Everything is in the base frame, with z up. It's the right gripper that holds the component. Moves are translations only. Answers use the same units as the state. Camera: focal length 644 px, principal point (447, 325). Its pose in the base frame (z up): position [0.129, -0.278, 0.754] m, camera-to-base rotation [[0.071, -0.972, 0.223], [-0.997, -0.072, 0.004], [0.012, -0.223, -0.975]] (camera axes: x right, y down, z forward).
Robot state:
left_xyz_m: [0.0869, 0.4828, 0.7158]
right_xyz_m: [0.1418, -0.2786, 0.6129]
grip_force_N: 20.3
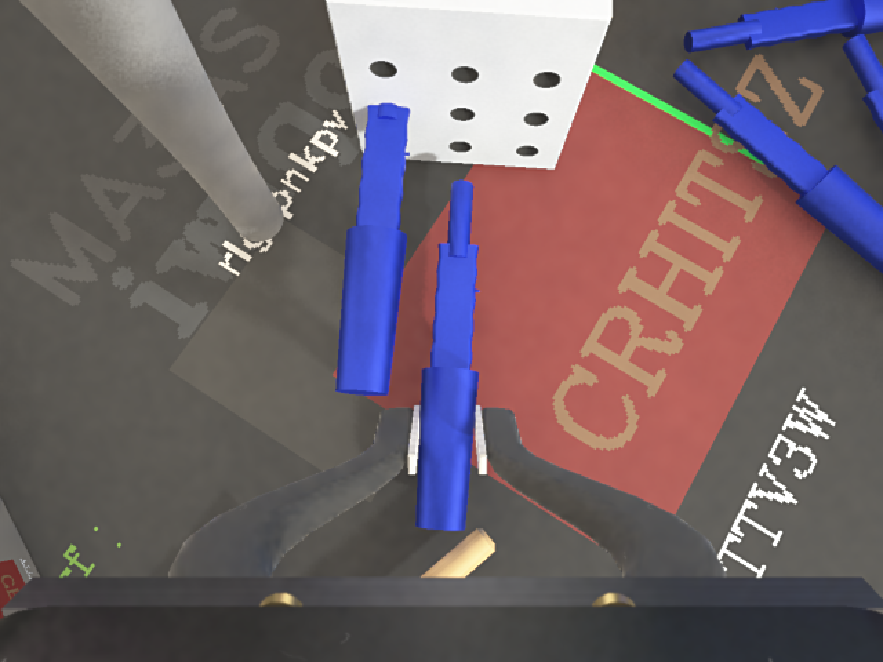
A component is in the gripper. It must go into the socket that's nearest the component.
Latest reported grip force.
20.3 N
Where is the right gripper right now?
[0.1418, -0.2786, 0.6129]
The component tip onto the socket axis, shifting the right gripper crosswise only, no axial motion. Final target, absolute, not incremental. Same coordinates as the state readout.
[0.1418, -0.2775, 0.6122]
